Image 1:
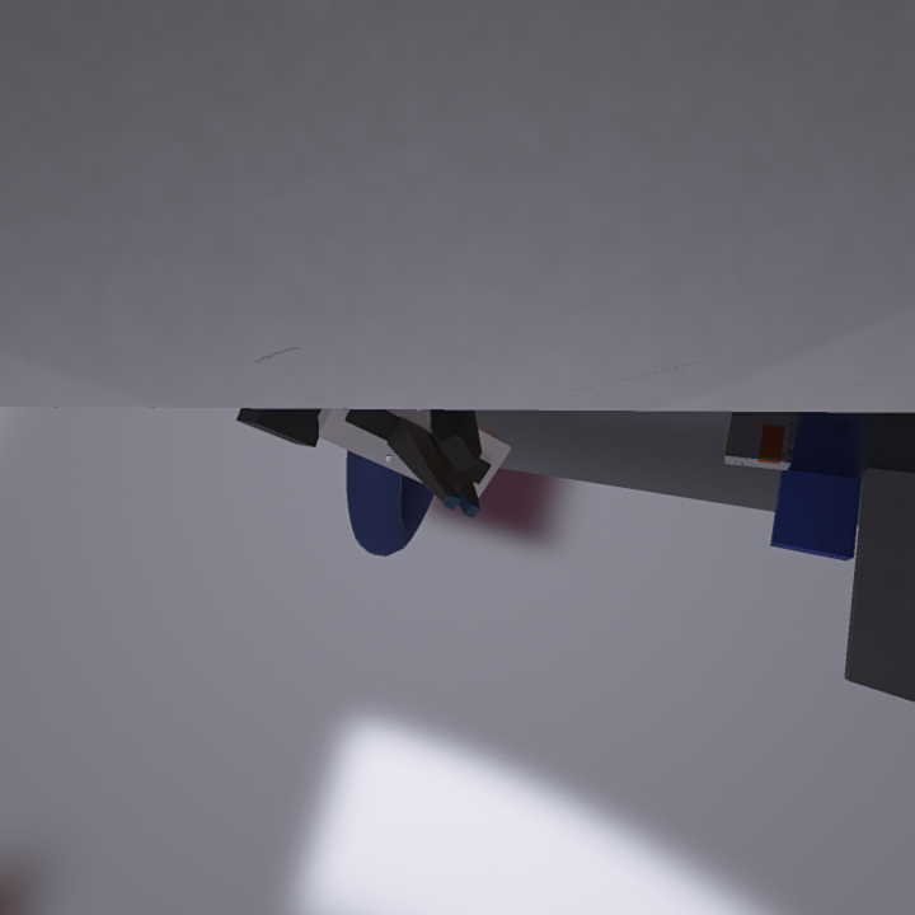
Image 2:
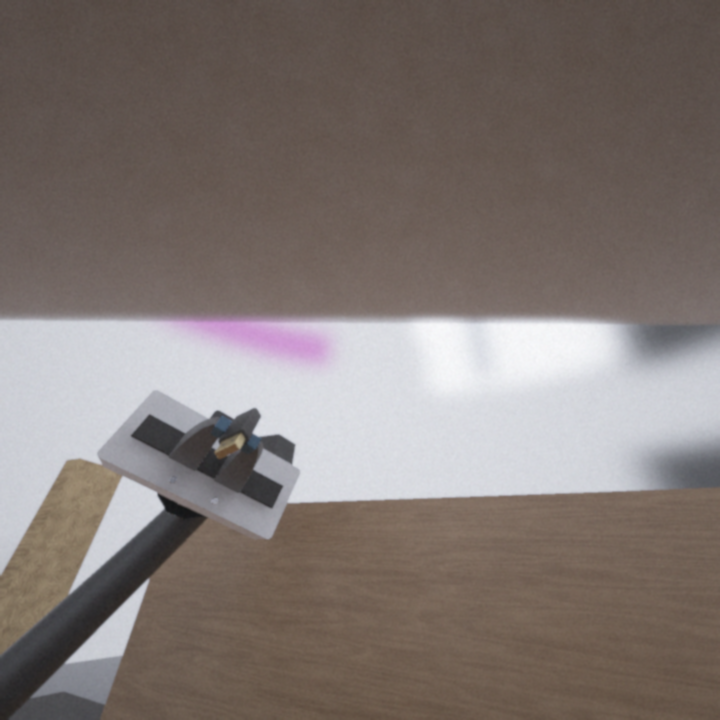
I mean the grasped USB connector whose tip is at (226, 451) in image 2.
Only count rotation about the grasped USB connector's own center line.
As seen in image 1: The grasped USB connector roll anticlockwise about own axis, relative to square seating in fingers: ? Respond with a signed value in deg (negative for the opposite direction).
+30
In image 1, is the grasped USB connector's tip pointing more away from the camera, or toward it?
away
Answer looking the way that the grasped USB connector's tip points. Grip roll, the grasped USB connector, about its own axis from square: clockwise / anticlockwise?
anticlockwise
